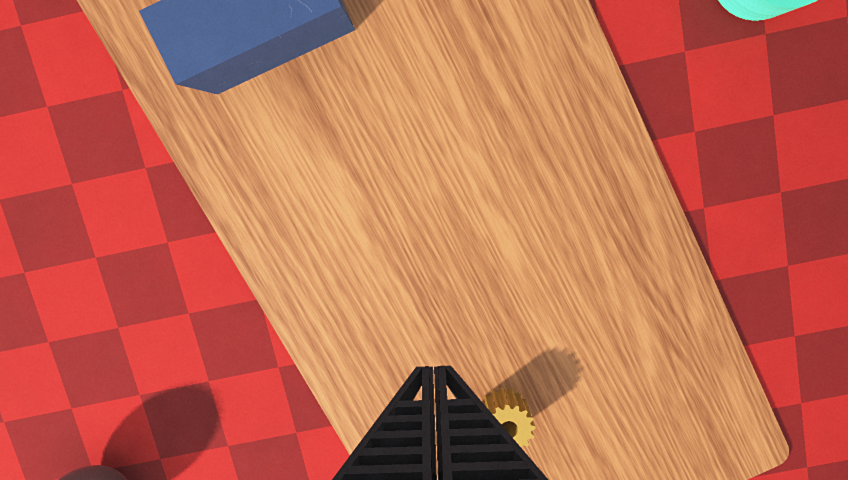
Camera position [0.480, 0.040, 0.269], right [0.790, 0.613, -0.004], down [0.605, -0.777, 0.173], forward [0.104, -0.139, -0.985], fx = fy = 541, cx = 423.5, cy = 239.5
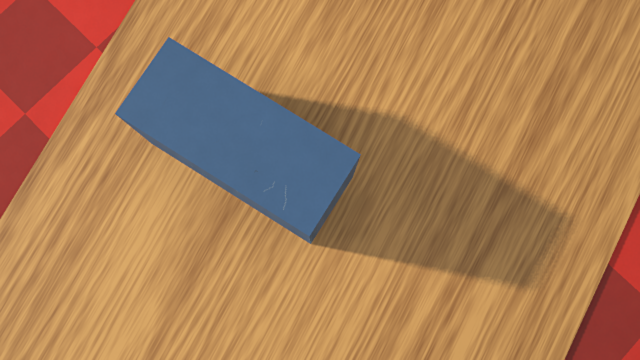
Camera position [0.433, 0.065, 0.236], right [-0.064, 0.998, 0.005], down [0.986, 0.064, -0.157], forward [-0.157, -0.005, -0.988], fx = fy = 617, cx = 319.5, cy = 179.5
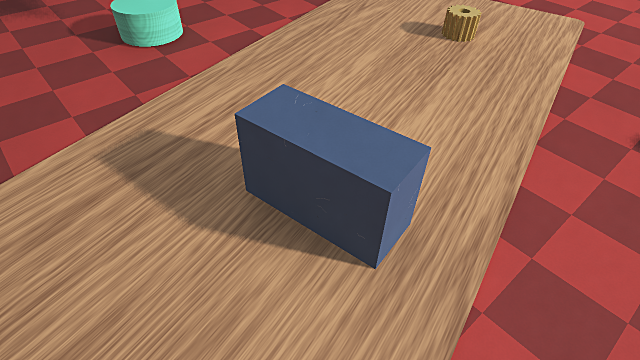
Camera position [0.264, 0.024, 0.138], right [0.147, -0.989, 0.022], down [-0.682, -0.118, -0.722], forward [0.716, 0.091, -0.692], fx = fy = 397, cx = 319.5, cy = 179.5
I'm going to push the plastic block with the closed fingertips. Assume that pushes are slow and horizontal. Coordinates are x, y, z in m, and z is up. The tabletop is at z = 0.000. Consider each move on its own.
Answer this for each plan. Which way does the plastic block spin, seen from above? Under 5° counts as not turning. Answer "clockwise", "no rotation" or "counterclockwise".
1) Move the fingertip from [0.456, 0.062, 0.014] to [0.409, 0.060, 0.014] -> counterclockwise
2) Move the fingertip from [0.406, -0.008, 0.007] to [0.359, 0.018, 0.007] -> clockwise
